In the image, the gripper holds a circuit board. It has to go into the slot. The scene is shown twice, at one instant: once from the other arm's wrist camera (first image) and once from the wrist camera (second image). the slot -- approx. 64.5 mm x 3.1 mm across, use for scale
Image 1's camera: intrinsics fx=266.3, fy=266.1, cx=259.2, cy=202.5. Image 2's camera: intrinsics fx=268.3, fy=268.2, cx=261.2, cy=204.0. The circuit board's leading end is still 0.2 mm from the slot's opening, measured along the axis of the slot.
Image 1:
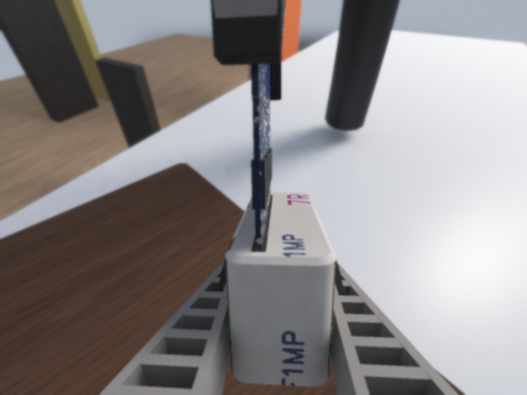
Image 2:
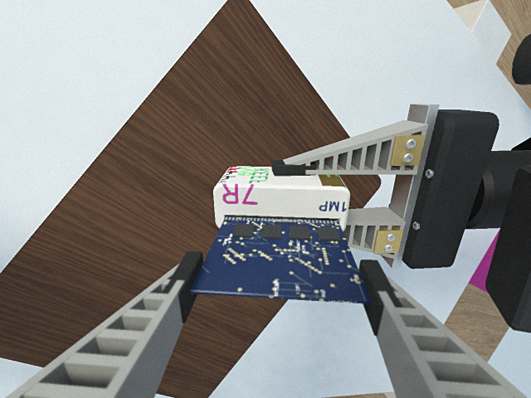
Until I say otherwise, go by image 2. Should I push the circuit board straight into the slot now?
Yes. It's lined up and straight, so guide it straight in.
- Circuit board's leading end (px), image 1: (265, 213)
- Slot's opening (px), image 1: (265, 214)
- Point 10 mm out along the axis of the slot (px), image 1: (265, 187)
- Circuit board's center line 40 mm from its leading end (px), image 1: (264, 99)
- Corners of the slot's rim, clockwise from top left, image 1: (266, 194), (272, 194), (264, 251), (252, 251)
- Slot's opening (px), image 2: (281, 219)
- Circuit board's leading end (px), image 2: (281, 219)
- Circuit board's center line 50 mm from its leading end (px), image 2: (279, 276)
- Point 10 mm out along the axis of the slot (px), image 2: (280, 228)
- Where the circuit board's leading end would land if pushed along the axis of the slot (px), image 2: (281, 219)
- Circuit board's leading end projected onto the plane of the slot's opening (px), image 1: (265, 214)
